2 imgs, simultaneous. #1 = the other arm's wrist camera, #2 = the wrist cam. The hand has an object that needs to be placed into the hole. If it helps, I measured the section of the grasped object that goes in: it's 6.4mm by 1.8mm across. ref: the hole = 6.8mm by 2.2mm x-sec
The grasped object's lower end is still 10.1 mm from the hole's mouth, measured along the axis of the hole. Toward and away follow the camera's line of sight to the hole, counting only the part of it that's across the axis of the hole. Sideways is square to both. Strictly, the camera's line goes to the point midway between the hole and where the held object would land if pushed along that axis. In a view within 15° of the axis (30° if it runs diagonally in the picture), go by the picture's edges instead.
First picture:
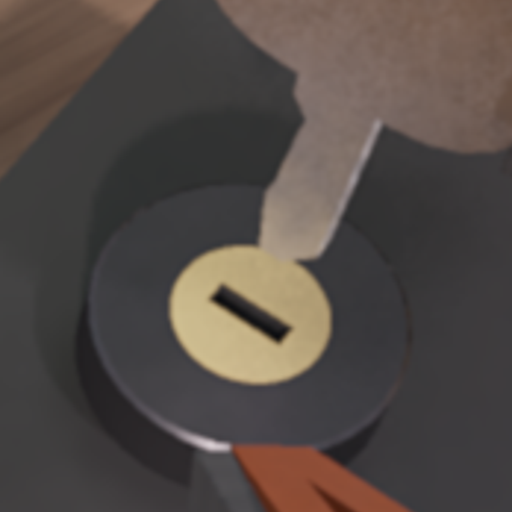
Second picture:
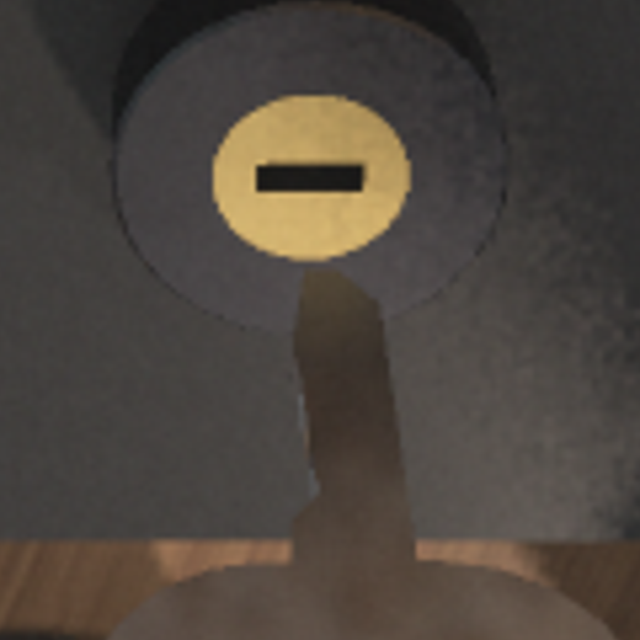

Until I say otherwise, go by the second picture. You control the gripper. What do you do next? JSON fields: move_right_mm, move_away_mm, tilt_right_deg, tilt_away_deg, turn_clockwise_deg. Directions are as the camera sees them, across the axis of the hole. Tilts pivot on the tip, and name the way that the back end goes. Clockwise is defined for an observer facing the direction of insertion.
{"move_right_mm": 0.1, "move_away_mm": 0.1, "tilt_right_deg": 0, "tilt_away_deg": 0, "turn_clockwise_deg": 0}
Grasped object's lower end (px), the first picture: [277, 246]
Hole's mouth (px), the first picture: [250, 314]
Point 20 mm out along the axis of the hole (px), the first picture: [307, 178]
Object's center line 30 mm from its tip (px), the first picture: [373, 14]
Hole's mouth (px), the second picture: [310, 177]
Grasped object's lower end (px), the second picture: [320, 282]
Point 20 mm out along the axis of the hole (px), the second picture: [335, 405]
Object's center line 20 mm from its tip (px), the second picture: [349, 548]
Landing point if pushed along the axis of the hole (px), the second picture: [308, 176]
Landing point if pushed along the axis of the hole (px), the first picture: [249, 312]
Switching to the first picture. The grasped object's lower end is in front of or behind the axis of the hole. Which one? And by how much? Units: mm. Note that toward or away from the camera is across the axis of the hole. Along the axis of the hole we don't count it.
Behind, 0.1 mm
